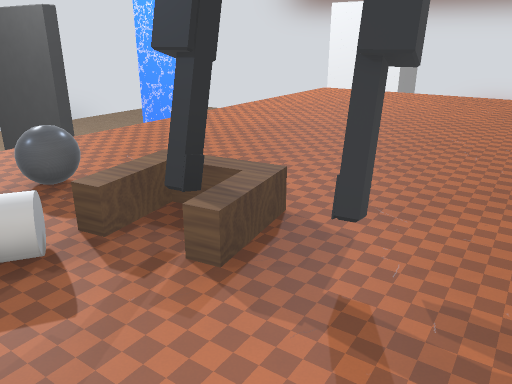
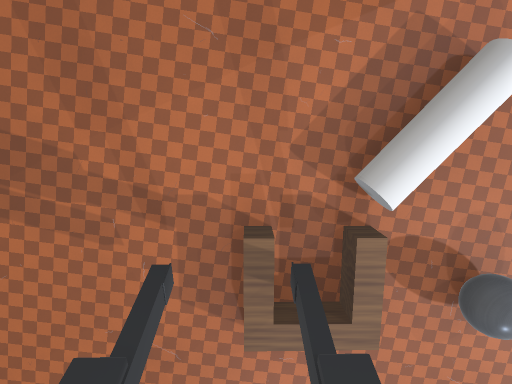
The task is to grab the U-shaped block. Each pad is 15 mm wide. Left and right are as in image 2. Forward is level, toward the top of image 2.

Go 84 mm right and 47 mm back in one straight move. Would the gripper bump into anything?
Yes
